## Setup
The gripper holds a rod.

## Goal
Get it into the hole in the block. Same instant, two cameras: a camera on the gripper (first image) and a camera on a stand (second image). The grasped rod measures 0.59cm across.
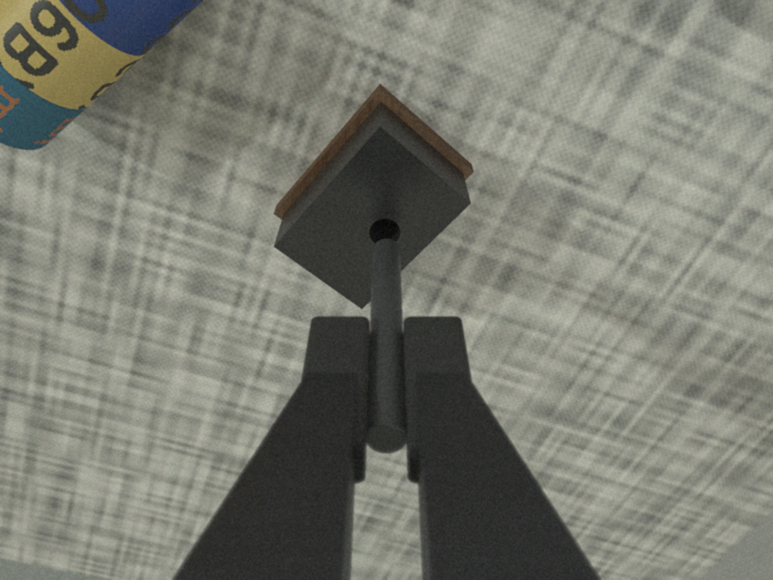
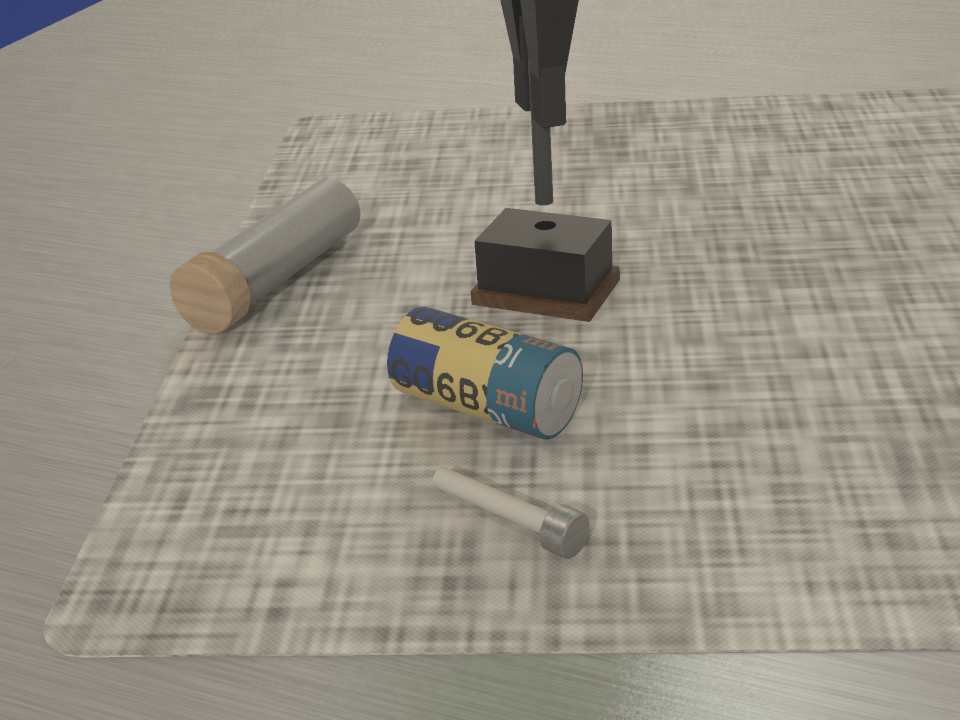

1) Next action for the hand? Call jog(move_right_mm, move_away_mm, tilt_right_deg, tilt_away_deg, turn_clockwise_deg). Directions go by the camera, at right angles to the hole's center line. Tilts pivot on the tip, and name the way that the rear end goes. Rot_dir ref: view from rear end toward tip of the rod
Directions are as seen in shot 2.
jog(0.0, -0.4, 0, 0, 0)
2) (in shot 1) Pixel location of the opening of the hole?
[384, 232]
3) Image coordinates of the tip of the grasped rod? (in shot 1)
[386, 250]
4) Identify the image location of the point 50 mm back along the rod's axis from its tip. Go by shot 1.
[386, 414]
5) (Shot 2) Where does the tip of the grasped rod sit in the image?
[544, 201]
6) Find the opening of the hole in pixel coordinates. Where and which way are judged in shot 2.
[545, 225]
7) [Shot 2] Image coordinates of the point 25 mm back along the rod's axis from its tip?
[540, 128]
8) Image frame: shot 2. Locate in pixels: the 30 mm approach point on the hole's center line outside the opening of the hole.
[541, 138]
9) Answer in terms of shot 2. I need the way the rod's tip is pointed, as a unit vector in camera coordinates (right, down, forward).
[0.07, 0.86, 0.51]
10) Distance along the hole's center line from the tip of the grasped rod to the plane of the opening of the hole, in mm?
8.2 mm
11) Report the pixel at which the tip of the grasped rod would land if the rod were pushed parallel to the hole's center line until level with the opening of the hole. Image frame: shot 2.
[545, 224]
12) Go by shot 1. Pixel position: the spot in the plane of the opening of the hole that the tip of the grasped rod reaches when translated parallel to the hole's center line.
[386, 233]
